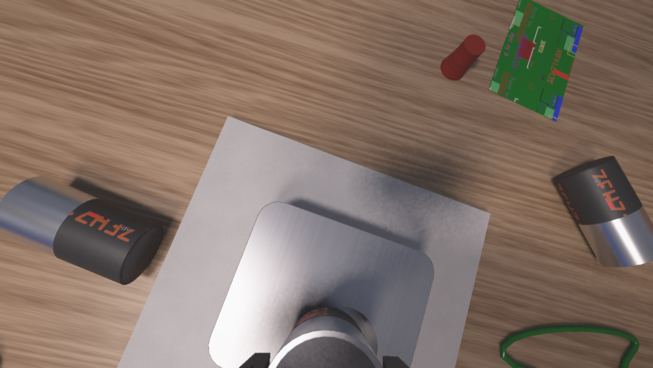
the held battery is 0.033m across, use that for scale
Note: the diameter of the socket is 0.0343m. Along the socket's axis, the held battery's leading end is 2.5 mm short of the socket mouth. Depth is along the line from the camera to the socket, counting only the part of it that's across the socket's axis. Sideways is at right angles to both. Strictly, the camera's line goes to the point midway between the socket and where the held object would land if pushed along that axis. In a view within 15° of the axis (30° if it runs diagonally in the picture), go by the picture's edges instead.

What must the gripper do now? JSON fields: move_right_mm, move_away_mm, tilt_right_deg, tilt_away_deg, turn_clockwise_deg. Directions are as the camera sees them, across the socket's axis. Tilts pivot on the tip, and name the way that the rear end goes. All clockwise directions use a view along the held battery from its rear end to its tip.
{"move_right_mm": 5.4, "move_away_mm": 3.6, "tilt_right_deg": 4, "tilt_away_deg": 8, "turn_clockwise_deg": 0}
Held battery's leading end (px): (326, 347)
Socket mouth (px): (340, 346)
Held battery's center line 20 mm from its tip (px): (326, 358)
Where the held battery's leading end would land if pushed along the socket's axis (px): (325, 345)
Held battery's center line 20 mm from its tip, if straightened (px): (333, 363)
